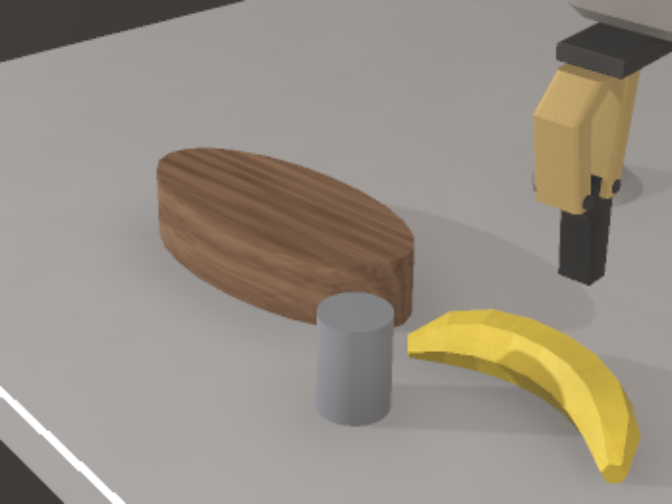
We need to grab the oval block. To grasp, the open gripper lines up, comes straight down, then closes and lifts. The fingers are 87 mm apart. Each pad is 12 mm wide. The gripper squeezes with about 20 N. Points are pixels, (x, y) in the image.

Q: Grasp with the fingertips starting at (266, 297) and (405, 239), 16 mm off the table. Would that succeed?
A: Yes.
